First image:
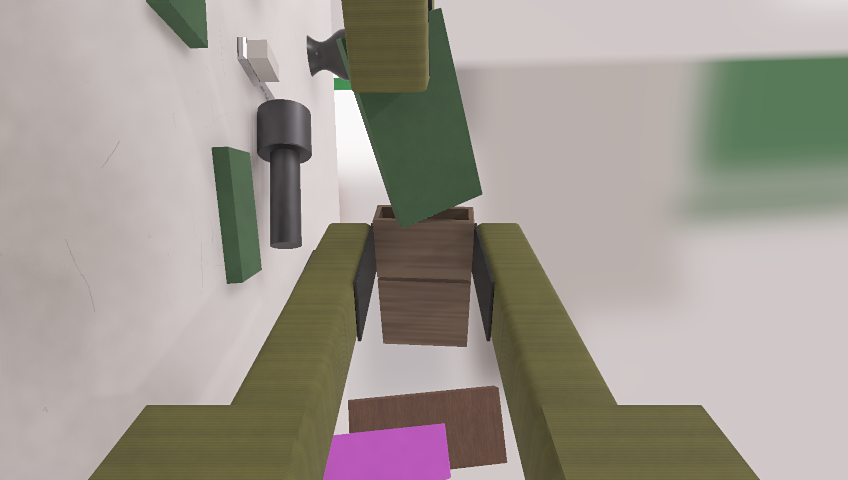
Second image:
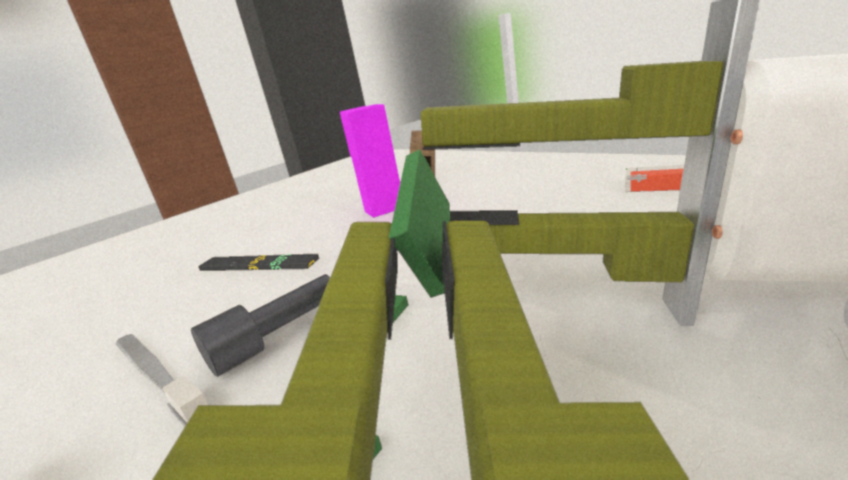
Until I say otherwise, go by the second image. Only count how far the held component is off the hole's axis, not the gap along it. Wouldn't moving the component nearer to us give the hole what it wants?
No
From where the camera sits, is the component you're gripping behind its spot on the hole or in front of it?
In front
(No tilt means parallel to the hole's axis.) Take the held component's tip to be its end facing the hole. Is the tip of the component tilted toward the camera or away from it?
toward
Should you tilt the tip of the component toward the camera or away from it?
away
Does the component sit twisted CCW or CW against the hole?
It sits twisted 27° CCW.
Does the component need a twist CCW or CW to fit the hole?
It needs a 27° twist CW.
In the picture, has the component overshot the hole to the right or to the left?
It has overshot to the right.
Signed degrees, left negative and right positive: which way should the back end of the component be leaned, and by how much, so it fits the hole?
+5°
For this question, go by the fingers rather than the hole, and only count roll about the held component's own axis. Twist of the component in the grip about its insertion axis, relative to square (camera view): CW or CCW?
CCW
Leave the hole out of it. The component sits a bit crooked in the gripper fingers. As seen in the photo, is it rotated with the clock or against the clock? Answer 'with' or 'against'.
against
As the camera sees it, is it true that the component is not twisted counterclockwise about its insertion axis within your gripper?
No
